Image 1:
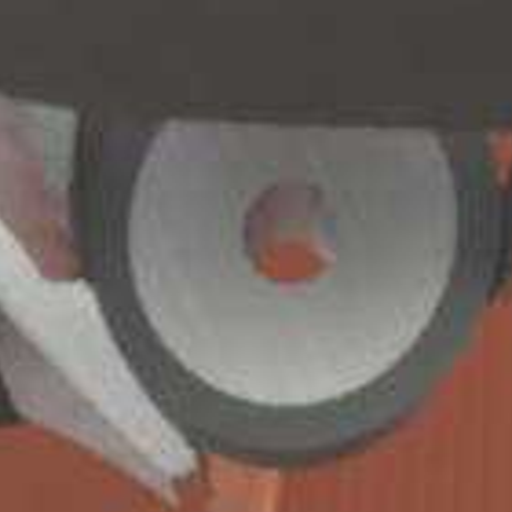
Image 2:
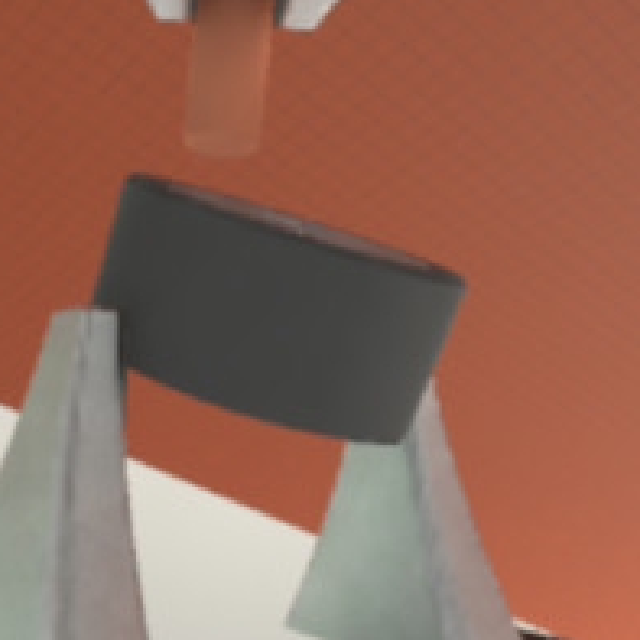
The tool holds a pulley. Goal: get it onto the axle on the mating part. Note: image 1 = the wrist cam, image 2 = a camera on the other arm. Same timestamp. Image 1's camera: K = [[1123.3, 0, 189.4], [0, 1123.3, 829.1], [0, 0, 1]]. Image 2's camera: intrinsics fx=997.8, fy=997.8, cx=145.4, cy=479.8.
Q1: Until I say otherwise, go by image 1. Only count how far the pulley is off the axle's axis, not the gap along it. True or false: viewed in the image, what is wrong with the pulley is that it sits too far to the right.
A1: True

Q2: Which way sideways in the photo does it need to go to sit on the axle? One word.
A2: left

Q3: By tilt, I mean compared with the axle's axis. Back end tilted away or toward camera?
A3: toward

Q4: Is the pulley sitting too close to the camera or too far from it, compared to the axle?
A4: Too far
